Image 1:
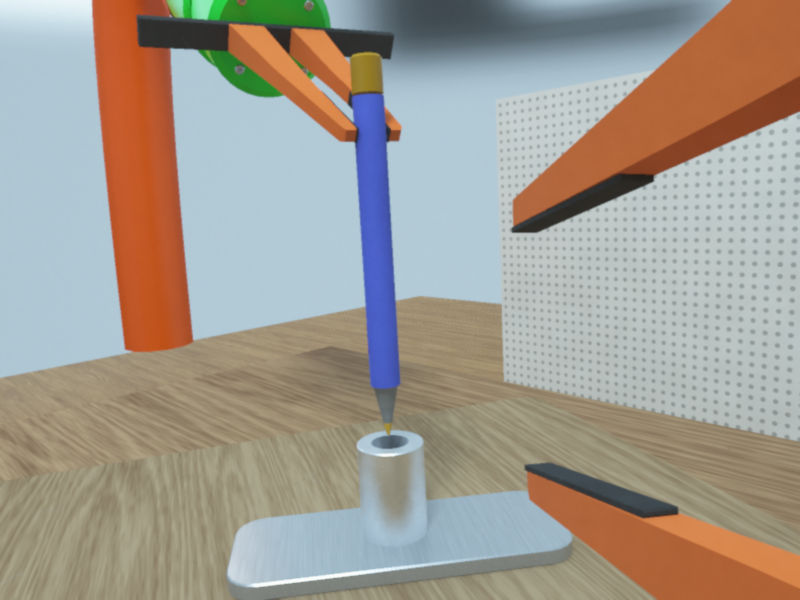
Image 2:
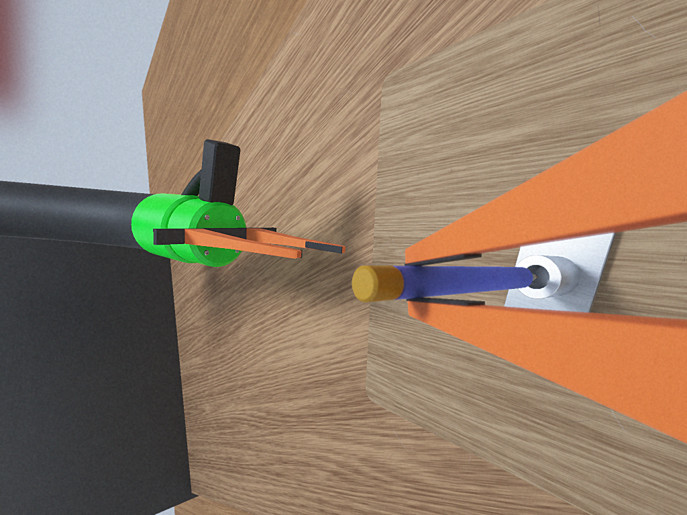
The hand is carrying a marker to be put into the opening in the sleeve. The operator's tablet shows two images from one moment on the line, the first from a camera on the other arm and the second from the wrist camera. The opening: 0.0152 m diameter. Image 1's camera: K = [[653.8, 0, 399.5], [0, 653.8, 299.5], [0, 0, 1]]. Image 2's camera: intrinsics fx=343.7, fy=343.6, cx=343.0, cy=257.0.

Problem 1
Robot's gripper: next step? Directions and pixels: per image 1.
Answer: It's lined up and straight, so push it straight in.
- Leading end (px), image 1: (388, 434)
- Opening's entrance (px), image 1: (390, 441)
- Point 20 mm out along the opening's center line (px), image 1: (387, 393)
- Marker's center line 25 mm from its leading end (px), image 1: (384, 374)
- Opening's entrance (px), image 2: (535, 276)
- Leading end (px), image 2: (535, 276)
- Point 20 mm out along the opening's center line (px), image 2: (522, 277)
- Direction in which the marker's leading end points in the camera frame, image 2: [0.75, 0.02, 0.66]
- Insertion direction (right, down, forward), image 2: [0.75, 0.02, 0.66]
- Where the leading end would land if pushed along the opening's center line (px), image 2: (537, 276)
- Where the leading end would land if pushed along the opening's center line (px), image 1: (388, 441)

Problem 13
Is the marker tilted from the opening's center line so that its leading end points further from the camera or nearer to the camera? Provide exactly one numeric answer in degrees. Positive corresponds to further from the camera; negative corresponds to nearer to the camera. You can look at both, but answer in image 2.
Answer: 0

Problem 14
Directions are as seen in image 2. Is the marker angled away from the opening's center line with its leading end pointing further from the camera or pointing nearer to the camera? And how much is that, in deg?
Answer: 0°
